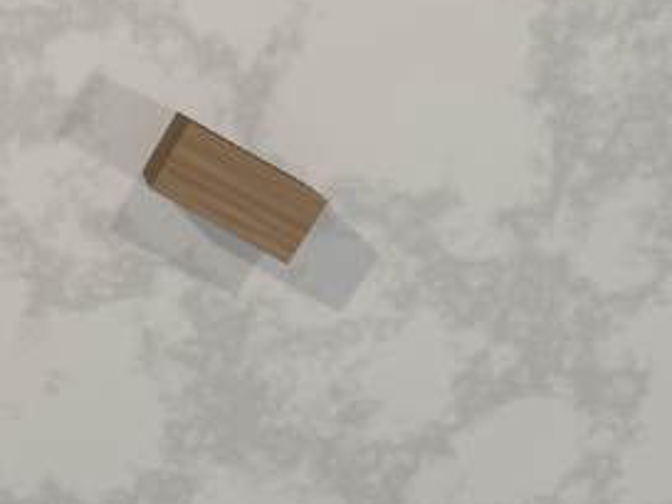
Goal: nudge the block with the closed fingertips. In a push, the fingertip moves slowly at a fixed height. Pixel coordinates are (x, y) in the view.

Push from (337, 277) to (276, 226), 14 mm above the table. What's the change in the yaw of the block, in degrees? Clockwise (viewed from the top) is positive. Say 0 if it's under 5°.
0
